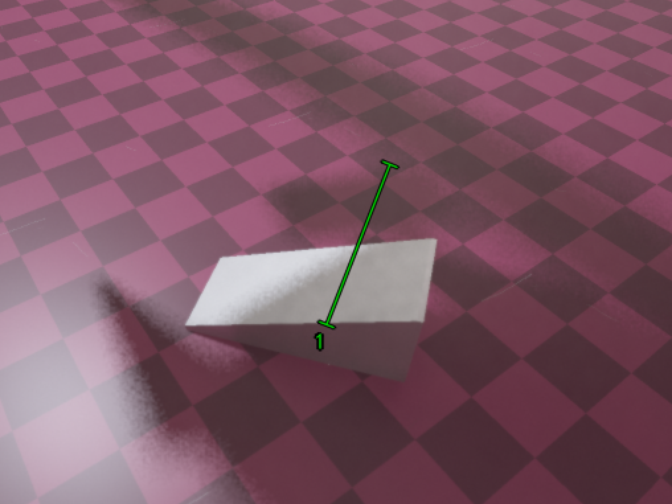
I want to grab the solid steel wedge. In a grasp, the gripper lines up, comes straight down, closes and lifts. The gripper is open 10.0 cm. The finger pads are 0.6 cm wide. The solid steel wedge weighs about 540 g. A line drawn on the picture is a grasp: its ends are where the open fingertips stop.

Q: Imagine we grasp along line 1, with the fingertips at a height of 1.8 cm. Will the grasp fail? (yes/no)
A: yes
